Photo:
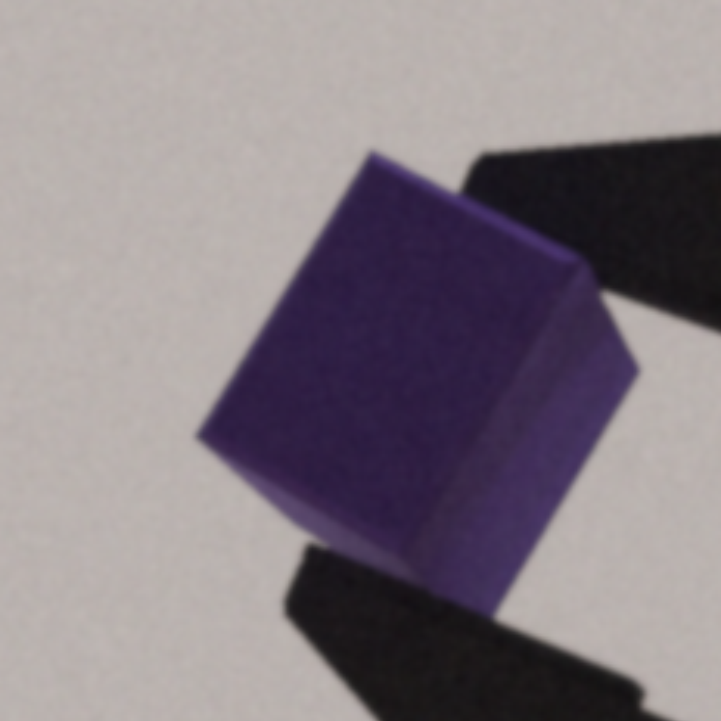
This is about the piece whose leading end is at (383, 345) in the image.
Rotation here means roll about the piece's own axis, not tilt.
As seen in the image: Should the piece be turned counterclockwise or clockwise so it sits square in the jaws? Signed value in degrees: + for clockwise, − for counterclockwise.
-8
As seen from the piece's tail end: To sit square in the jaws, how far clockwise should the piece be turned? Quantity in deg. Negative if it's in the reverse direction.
8
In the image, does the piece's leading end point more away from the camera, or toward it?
Toward
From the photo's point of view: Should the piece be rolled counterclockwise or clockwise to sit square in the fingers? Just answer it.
Counterclockwise
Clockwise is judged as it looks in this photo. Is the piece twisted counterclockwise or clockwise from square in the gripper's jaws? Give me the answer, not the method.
Clockwise
